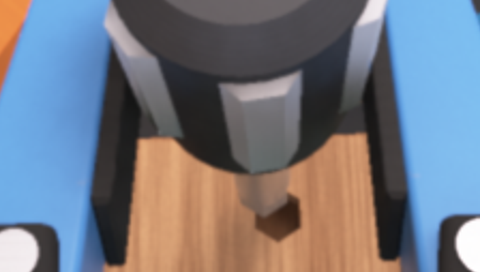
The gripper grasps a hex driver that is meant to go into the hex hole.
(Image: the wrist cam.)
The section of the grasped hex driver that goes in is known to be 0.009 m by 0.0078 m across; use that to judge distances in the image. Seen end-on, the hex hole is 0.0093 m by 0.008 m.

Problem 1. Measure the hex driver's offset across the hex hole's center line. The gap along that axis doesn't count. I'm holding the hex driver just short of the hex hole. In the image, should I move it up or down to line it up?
down
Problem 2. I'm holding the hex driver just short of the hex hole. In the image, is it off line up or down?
up
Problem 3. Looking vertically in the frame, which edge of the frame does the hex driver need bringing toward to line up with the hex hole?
The bottom edge
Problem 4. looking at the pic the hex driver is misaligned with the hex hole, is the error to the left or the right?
to the left
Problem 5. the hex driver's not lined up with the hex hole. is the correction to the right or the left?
to the right
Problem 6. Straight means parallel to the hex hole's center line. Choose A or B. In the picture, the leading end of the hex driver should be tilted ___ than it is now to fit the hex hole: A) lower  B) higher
B
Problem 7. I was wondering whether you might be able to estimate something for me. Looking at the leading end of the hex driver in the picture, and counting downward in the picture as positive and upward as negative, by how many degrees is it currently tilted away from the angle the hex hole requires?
+5°
